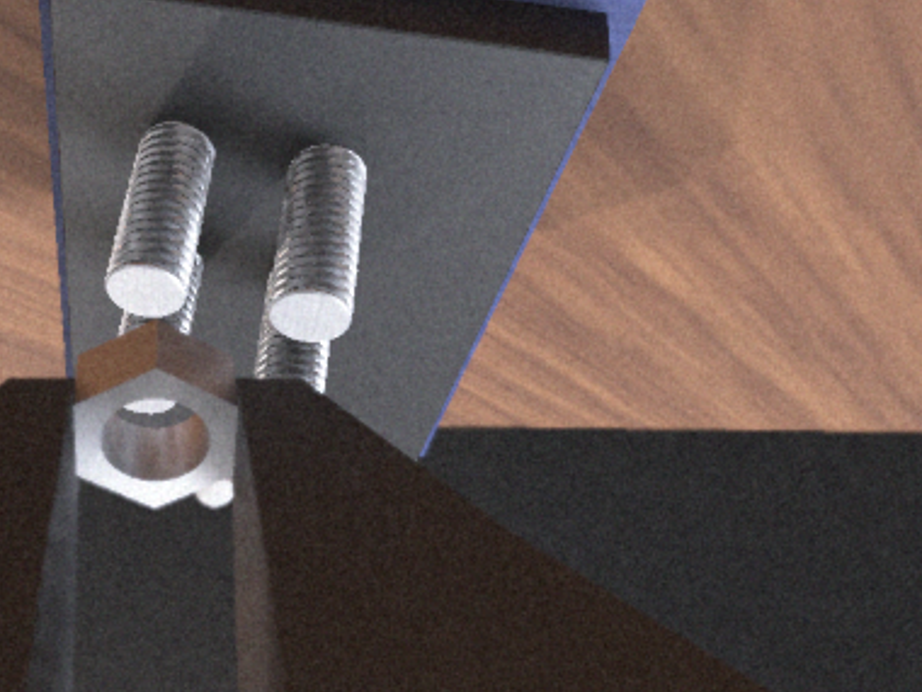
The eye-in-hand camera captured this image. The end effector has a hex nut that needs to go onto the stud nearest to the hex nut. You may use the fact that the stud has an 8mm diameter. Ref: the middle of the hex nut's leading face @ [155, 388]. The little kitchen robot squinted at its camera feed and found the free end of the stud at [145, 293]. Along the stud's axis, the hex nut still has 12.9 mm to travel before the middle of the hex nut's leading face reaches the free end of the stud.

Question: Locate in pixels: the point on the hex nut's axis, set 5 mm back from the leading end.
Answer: [155, 427]
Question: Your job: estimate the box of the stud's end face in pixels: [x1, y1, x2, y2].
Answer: [105, 266, 185, 318]
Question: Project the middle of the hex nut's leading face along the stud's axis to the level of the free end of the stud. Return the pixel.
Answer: [179, 272]
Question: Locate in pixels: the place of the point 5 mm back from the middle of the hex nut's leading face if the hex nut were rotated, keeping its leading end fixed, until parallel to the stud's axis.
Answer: [145, 438]
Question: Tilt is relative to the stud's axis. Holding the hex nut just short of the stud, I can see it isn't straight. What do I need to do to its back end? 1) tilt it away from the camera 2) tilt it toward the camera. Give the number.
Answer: 1
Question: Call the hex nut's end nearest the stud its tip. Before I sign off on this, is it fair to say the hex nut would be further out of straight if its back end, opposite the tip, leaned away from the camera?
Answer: No
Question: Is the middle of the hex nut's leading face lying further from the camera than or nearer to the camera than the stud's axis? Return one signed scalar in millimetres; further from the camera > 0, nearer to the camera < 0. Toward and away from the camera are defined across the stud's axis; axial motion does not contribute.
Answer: -4.0
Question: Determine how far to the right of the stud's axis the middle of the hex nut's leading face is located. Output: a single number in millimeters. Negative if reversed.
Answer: 2.7
